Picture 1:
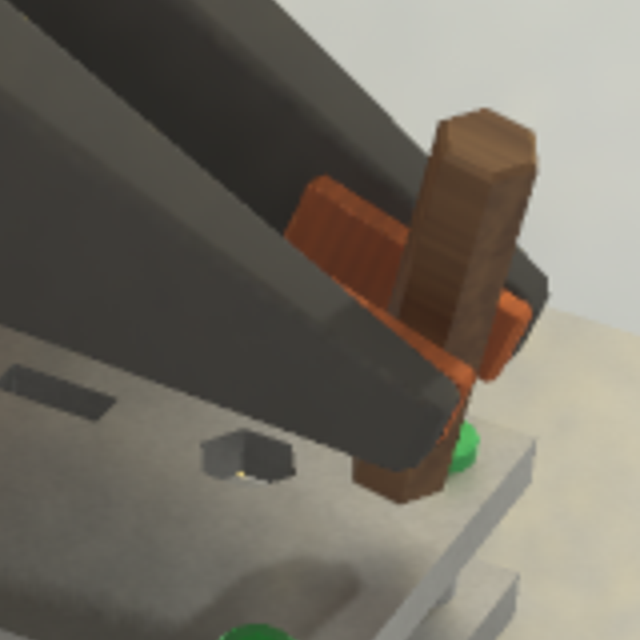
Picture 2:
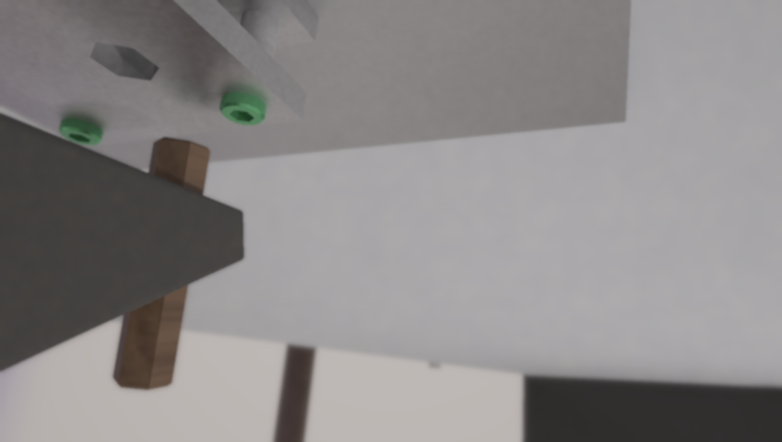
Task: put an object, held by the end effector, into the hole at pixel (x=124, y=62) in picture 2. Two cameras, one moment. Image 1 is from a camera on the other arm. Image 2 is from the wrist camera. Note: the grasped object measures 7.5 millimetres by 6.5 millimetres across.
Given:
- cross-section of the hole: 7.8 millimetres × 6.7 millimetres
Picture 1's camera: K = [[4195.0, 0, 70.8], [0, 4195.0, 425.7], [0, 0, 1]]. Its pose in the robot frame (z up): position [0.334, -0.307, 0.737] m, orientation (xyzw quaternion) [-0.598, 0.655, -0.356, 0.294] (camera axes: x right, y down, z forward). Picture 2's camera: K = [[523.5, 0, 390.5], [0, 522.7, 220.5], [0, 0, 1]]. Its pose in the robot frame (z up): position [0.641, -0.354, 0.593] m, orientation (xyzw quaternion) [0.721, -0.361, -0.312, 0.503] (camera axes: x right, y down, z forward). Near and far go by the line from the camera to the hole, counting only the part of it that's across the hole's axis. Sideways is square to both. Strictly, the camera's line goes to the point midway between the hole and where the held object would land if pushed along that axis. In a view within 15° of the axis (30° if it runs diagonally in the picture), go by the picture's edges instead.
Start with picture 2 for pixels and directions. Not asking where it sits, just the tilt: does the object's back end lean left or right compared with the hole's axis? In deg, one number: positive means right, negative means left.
4

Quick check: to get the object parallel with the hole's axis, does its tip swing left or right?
Right

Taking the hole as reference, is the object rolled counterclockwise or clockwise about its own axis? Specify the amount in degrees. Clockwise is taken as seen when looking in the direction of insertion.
Clockwise, 1°

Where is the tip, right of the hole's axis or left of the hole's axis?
Right

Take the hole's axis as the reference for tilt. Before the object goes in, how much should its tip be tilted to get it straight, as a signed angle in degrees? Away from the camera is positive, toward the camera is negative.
+12°

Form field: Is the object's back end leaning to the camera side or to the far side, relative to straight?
The back end leans 12° to the far side.

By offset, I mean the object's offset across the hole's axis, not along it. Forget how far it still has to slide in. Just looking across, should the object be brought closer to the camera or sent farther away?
closer

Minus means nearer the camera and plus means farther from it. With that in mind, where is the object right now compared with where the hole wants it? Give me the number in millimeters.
+8.8 mm
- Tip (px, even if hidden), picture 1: (395, 471)
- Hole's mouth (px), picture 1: (247, 458)
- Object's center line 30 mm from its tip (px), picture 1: (483, 161)
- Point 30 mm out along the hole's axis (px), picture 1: (276, 103)
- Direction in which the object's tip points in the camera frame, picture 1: [-0.14, 0.69, 0.71]
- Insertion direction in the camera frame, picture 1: [-0.04, 0.82, 0.57]
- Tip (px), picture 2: (182, 143)
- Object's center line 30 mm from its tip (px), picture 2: (144, 368)
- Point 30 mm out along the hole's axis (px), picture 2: (51, 323)
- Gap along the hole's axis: 4.3 mm
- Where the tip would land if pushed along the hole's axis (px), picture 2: (189, 114)
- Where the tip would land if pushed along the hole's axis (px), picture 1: (390, 520)

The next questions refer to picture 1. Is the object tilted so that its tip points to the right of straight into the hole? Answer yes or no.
no

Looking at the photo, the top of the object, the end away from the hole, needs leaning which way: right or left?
left
